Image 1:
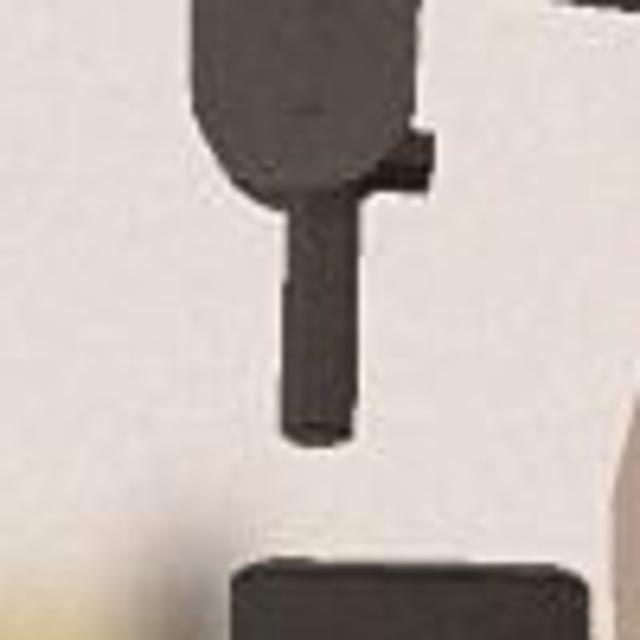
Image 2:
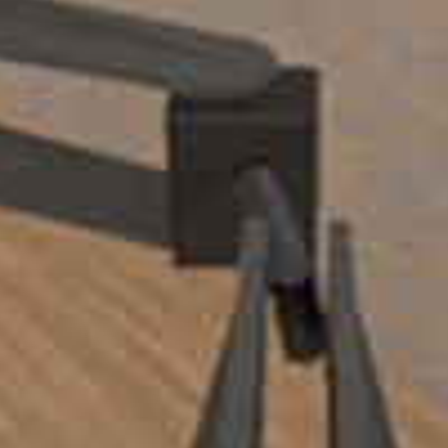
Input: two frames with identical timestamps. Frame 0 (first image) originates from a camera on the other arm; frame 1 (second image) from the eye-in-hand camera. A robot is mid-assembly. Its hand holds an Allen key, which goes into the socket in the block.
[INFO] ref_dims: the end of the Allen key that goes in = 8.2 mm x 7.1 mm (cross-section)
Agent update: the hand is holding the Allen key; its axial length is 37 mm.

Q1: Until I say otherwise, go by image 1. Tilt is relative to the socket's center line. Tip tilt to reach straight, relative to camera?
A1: 12° away from the camera.
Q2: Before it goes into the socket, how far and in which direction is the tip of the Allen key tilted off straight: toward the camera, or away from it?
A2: 12° toward the camera
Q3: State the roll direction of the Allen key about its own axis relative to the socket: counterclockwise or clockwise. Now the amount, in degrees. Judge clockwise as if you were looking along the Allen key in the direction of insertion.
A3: counterclockwise, 9°
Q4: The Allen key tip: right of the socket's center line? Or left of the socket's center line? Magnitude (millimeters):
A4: left, 6.6 mm
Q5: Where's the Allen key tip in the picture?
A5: (317, 439)
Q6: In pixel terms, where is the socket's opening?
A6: (378, 562)
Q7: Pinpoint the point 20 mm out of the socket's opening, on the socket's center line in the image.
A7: (382, 372)
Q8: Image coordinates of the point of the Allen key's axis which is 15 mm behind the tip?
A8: (320, 305)
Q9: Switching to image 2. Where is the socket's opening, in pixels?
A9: (254, 182)
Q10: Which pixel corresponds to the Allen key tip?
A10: (254, 184)
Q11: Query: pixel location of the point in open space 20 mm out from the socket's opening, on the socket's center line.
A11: (249, 239)
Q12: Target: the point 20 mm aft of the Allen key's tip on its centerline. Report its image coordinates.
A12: (277, 244)
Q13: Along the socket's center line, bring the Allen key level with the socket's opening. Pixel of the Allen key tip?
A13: (257, 150)
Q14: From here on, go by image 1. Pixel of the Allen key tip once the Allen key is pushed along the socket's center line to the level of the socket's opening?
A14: (314, 561)
